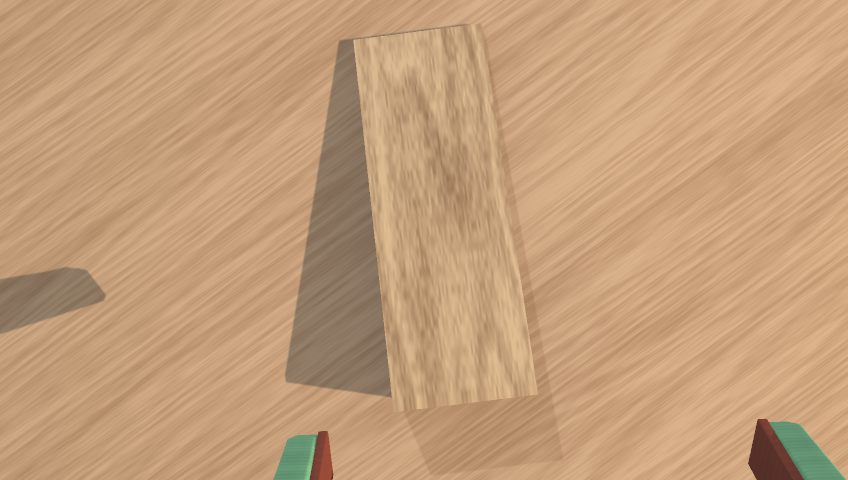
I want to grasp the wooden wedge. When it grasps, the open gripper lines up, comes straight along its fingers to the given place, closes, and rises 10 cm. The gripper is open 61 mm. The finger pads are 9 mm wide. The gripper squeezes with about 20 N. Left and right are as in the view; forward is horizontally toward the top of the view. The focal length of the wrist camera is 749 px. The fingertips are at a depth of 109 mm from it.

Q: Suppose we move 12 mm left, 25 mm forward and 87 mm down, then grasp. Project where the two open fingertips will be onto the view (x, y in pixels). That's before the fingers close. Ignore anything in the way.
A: (333, 278) and (564, 270)

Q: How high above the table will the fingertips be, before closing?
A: 8 mm

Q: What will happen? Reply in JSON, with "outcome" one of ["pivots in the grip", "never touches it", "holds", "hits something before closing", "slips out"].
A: {"outcome": "holds"}
